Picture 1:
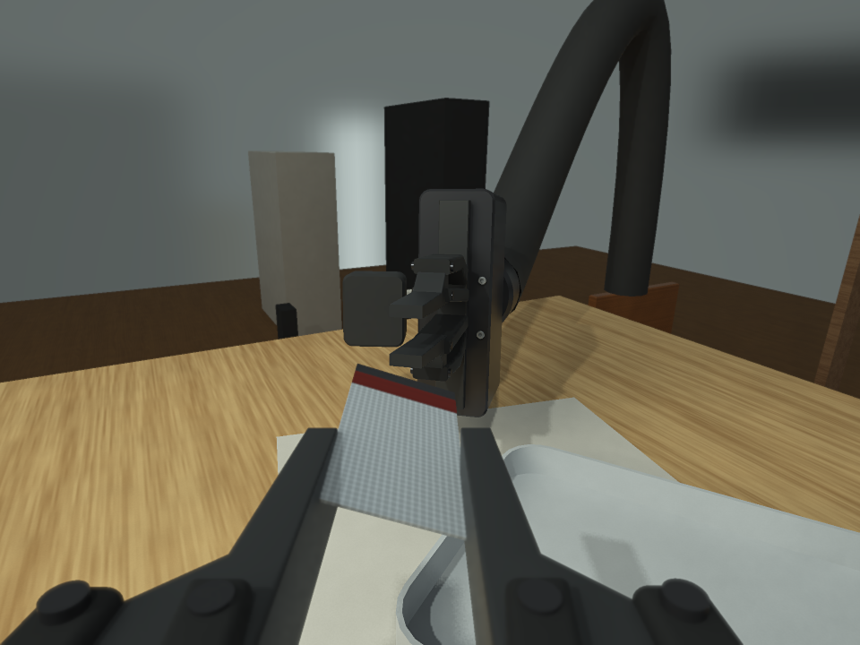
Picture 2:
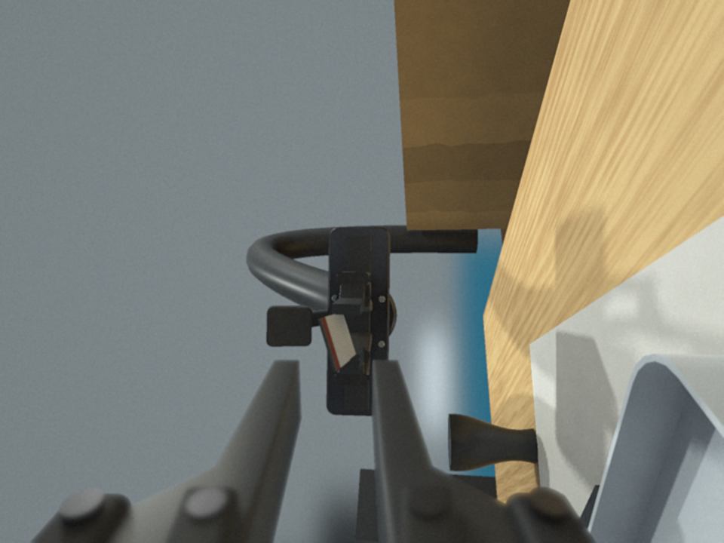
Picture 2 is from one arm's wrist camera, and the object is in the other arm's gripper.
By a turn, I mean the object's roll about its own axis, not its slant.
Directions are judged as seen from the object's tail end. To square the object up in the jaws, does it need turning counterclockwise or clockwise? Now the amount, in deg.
counterclockwise, 19°
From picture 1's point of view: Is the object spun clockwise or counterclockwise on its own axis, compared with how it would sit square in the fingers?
clockwise
